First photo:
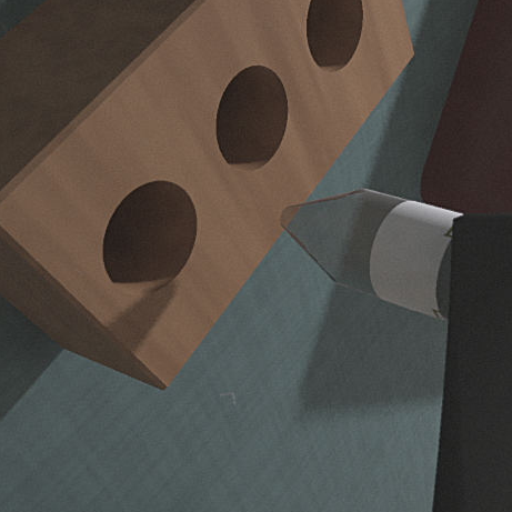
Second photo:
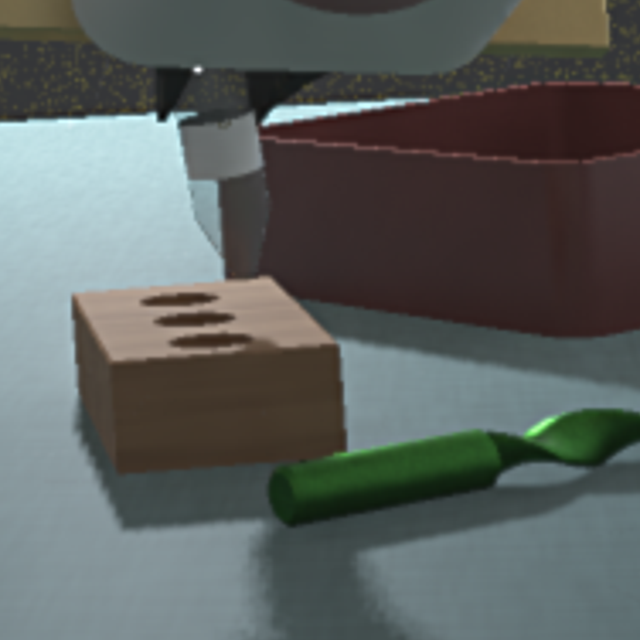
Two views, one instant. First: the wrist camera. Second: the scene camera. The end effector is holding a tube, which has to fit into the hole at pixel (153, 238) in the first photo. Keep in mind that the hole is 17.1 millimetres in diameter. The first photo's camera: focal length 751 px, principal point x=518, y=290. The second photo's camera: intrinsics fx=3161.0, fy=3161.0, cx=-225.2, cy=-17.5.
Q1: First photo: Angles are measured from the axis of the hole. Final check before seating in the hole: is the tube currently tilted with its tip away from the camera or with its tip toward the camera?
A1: It is tilted with its tip 7° away from the camera.

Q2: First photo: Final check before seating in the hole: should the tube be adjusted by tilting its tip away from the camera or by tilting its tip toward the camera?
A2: It should be adjusted by tilting its tip 7° toward the camera.

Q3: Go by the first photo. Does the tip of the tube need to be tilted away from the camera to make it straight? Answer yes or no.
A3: no

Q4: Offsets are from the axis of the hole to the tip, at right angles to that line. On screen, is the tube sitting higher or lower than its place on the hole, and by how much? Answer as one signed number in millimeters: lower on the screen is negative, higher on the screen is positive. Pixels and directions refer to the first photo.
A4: +9.5 mm

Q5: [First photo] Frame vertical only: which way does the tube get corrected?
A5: Toward the bottom

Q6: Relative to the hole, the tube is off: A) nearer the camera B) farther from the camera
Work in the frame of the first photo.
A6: B

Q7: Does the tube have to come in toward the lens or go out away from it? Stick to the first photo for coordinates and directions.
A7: in

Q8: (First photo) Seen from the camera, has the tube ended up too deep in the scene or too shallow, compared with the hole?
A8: Too deep
